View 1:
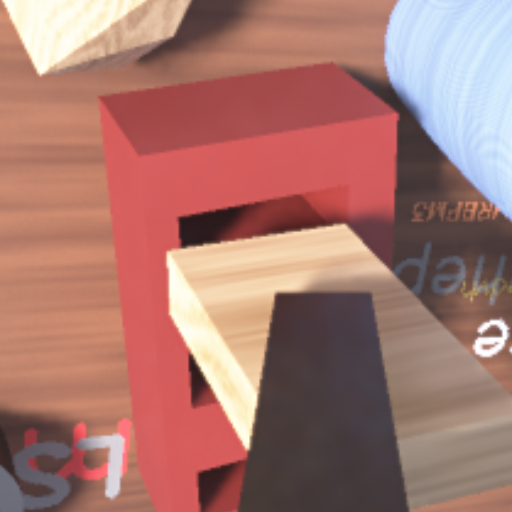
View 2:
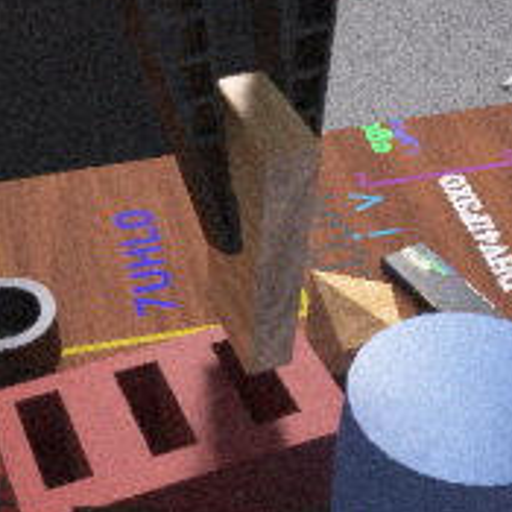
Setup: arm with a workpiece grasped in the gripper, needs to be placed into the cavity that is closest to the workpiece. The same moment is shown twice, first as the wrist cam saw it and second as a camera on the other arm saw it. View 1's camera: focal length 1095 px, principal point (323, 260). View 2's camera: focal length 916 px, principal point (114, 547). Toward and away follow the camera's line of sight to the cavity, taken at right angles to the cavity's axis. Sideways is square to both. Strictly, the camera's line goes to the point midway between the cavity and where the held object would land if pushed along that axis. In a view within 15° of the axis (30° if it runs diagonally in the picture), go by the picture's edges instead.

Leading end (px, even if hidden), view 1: (257, 266)
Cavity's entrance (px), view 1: (266, 232)
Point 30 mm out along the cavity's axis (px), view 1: (327, 306)
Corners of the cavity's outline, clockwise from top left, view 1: (177, 216), (349, 184), (348, 246), (182, 280)
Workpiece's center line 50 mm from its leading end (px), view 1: (369, 414)
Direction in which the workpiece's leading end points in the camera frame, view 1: [-0.38, -0.43, 0.82]
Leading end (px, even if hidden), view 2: (247, 331)
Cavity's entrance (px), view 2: (253, 376)
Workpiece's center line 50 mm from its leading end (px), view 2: (261, 172)
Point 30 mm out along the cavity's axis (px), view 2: (259, 296)
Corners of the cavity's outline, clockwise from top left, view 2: (208, 344), (251, 331), (301, 411), (256, 425)
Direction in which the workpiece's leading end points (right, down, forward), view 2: [0.05, 0.58, 0.81]
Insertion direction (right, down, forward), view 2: [0.07, 0.56, 0.83]
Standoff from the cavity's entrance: 12.2 mm
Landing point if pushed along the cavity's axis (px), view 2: (245, 362)
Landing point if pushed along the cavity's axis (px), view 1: (236, 238)

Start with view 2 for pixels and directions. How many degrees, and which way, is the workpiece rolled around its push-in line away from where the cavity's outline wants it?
3° clockwise.

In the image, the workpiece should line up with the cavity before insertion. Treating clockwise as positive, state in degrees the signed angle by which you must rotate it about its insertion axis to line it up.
-3°

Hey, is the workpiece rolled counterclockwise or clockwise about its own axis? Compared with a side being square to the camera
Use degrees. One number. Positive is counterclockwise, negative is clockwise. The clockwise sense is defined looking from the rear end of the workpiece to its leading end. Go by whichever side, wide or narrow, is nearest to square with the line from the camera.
24

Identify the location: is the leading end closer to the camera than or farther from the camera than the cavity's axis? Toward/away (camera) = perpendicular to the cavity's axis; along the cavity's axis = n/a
Farther

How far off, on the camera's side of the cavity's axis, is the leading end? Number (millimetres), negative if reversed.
-5.8

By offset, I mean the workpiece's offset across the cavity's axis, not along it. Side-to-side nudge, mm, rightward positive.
2.8 mm

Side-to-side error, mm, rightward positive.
-2.8 mm

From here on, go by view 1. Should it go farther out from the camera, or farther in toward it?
Farther out from the camera, 3.3 mm.

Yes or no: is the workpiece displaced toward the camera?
Yes
